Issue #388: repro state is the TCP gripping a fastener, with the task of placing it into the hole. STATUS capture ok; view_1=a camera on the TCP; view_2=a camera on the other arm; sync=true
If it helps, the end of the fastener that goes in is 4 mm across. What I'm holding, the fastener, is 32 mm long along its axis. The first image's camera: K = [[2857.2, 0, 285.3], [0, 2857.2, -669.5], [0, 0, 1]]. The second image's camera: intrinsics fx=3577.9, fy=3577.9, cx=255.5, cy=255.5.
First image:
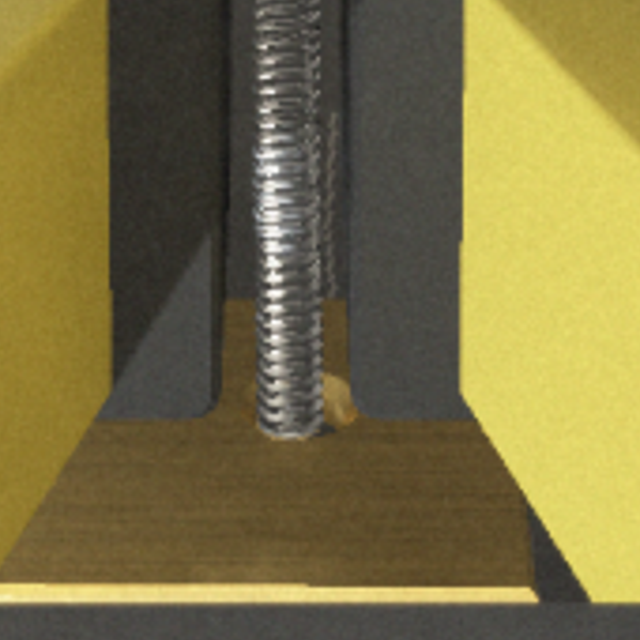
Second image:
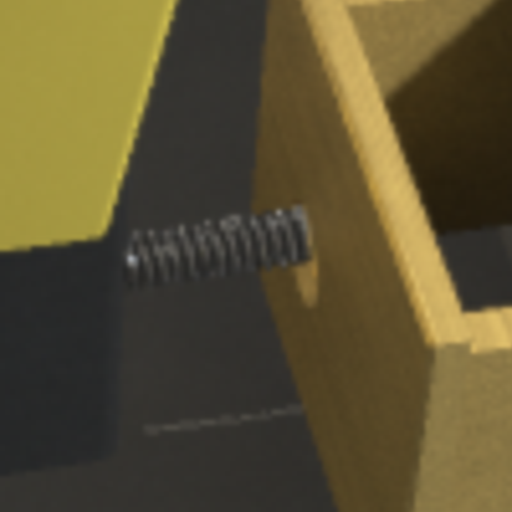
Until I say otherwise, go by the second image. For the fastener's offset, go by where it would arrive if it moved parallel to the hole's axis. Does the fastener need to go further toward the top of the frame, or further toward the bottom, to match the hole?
Further toward the bottom
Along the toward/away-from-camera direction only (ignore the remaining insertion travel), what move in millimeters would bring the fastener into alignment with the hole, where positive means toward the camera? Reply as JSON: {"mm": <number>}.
{"mm": -2.2}
